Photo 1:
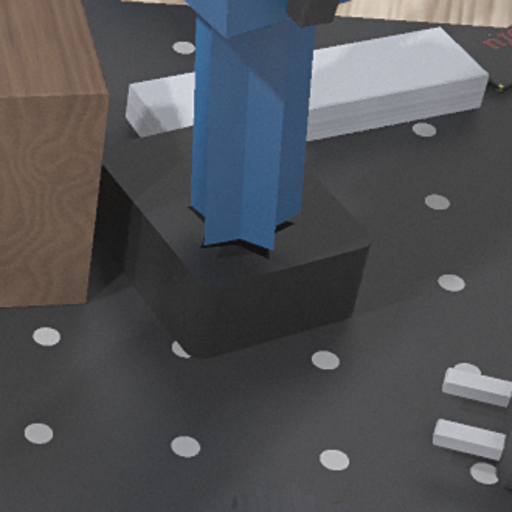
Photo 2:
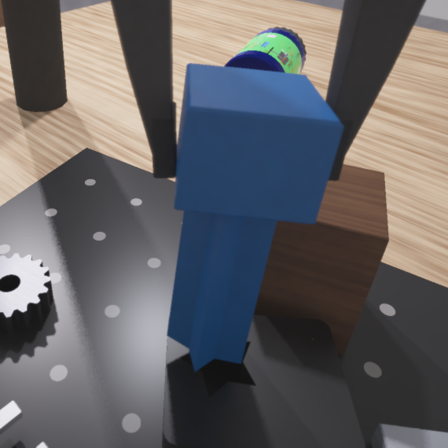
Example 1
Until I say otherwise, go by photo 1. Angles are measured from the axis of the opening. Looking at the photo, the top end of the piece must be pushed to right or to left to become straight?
right
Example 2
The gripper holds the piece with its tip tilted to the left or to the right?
The tip is tilted to the right.
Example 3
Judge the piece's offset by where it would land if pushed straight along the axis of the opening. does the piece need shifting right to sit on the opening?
no
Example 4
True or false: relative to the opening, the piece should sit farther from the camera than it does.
True
